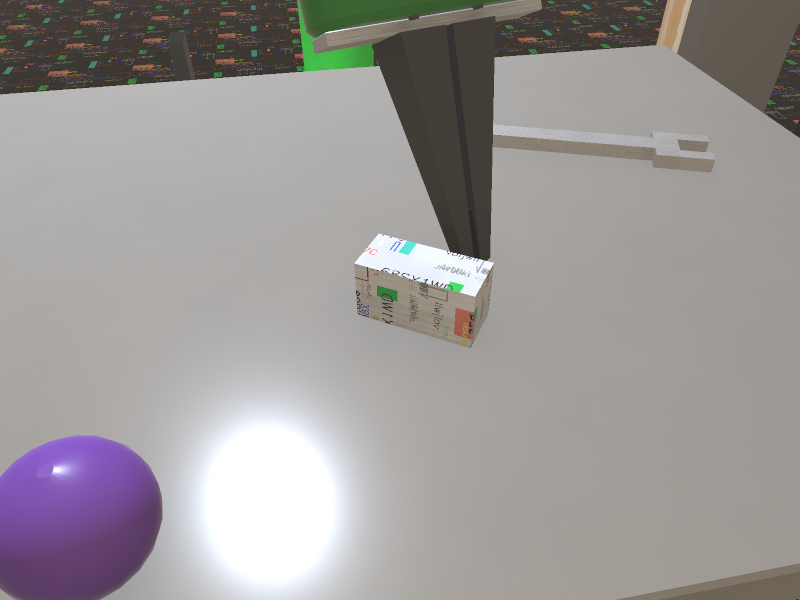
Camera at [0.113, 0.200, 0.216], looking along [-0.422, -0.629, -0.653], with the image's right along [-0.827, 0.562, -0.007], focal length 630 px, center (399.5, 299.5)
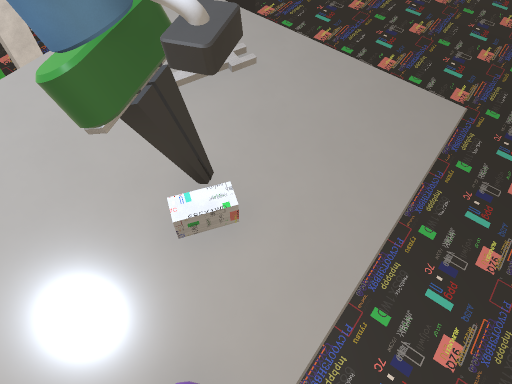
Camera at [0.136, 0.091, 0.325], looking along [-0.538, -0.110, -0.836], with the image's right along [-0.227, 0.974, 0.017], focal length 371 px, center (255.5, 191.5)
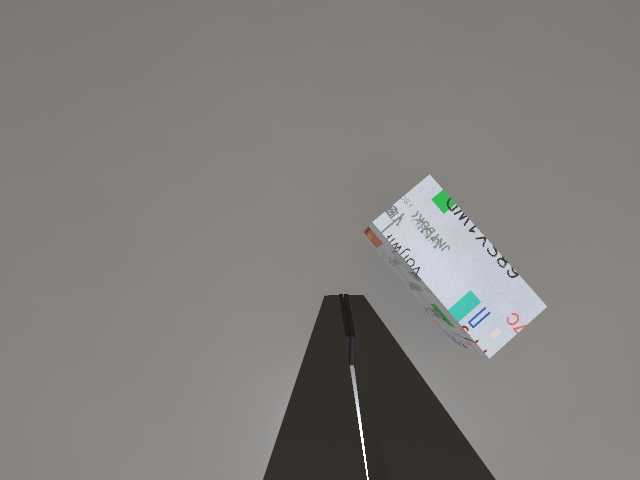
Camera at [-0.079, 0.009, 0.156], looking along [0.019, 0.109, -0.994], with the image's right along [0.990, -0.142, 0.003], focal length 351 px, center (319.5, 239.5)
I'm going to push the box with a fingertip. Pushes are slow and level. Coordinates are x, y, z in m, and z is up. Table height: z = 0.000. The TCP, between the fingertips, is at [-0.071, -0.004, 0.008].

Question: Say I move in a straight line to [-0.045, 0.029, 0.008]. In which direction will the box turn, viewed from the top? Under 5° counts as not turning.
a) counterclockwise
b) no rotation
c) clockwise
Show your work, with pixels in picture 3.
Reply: The push goes from [343, 305] to [392, 220].
In picture 3, it goes mostly up.
The center of mass is at [442, 265]. Projected to the push's height, it's at [435, 266].
The push's line passes left of the center of mass.
Pushing up, left of the center of mass, turns it clockwise.
Answer: c
